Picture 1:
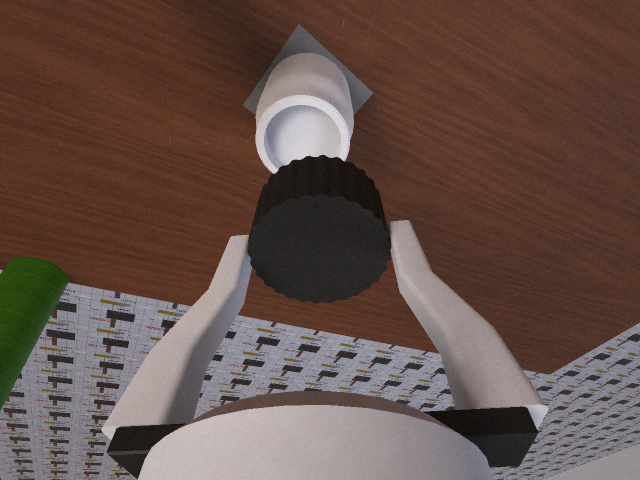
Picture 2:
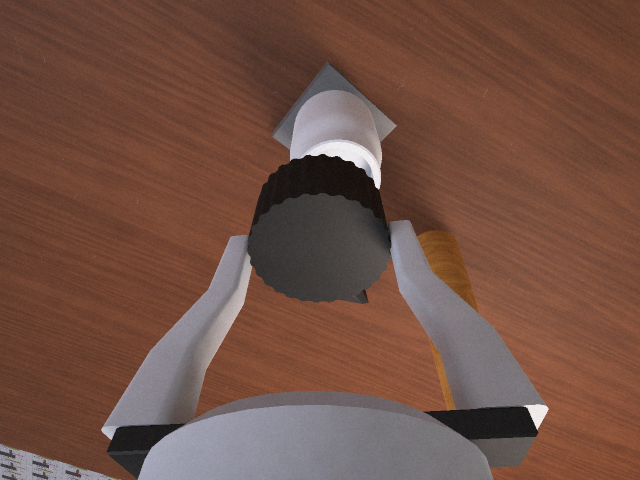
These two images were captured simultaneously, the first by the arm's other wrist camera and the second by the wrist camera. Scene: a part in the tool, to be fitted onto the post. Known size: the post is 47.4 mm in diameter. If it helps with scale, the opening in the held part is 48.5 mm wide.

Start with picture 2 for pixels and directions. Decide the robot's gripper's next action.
Move the part 8.5 mm to the right and 11.3 mm further from the camera. Then guide it straight on.
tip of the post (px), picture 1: (302, 144)
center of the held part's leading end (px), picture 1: (319, 211)
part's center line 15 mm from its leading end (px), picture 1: (319, 233)
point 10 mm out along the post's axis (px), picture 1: (301, 153)
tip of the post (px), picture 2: (337, 182)
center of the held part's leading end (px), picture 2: (319, 211)
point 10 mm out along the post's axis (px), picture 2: (337, 191)
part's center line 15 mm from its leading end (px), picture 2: (319, 232)
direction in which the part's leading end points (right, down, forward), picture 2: [0.01, -0.63, 0.78]
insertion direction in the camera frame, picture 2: [0.01, -0.63, 0.78]
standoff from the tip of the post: 43.6 mm
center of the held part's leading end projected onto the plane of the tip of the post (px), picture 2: (320, 163)
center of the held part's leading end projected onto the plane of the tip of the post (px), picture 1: (320, 164)
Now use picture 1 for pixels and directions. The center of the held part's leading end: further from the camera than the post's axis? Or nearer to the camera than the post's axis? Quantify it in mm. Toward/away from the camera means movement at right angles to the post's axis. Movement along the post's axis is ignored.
further, 10.4 mm
